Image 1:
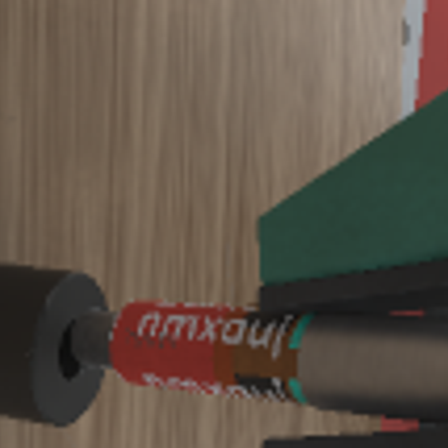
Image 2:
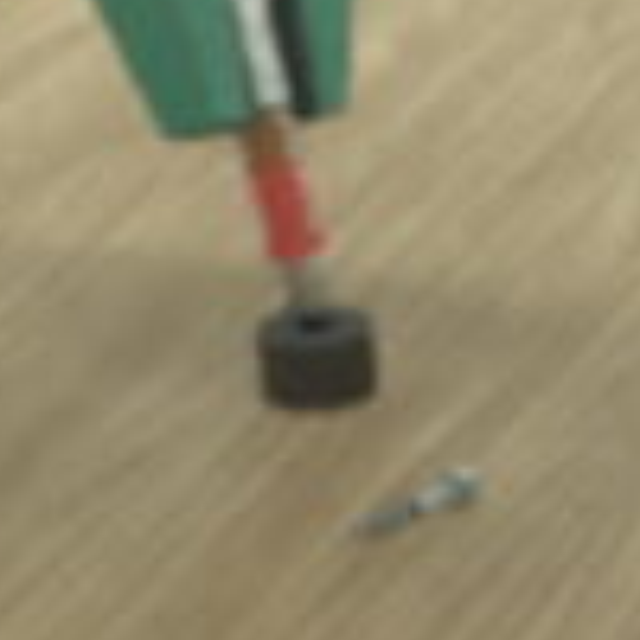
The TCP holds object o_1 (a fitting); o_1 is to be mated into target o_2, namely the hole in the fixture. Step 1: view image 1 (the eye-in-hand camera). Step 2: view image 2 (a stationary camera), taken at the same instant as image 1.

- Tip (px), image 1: [89, 338]
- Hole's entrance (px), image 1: [74, 350]
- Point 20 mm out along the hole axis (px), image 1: [241, 375]
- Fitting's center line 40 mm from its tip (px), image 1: [412, 368]
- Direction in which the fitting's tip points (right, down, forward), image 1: [-0.72, -0.10, 0.69]
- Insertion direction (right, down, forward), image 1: [-0.87, -0.15, 0.47]
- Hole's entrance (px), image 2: [314, 323]
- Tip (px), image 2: [310, 302]
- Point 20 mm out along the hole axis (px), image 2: [305, 195]
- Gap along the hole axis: 2.5 mm
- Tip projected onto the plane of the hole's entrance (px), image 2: [311, 318]
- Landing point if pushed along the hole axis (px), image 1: [69, 335]
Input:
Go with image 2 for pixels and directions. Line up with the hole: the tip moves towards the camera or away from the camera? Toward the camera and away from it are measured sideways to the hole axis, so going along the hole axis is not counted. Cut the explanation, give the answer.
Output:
Towards
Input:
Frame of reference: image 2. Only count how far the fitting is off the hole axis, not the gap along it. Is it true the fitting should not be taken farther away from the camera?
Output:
Yes
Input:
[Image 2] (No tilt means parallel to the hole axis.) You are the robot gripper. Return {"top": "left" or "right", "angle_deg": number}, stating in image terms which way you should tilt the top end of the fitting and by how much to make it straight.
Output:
{"top": "right", "angle_deg": 11}
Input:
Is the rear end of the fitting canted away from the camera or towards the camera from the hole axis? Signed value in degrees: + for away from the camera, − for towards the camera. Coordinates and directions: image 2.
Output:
11
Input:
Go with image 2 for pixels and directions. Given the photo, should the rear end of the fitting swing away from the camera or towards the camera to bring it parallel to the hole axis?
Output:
Towards
